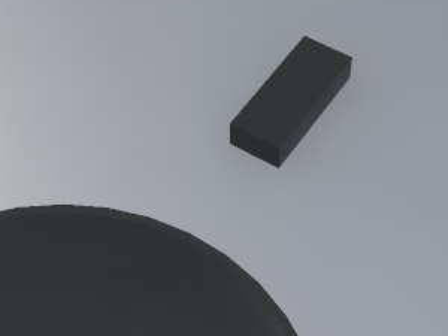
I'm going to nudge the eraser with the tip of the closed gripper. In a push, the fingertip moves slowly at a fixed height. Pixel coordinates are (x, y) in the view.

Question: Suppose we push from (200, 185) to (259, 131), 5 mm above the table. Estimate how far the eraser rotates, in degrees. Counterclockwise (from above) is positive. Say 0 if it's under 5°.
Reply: 0
